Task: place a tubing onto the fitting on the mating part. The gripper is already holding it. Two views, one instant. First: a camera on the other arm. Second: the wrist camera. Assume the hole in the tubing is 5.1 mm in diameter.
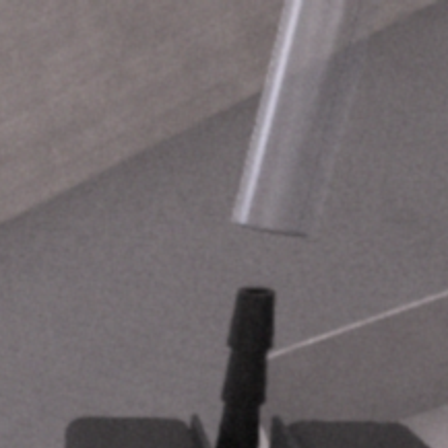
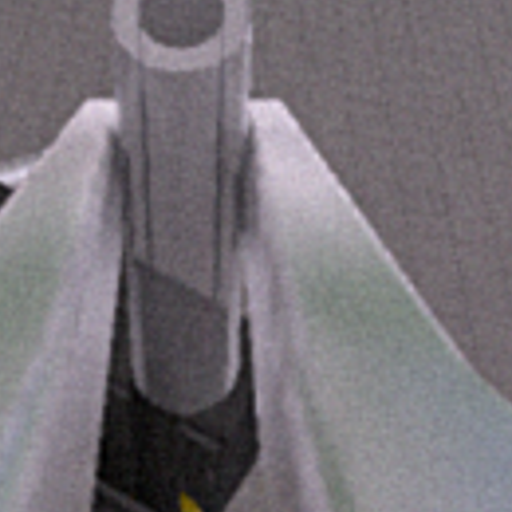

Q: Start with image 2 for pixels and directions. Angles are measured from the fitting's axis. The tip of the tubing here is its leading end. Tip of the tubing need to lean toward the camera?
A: Yes
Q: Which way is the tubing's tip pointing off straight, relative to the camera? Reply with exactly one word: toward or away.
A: away
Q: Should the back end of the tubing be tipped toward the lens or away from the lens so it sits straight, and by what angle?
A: Away from the lens, 10°
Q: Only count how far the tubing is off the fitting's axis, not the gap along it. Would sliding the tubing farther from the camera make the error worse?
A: No
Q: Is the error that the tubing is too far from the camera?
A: No
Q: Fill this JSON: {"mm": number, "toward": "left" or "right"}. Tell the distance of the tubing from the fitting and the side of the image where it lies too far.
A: {"mm": 2.5, "toward": "right"}
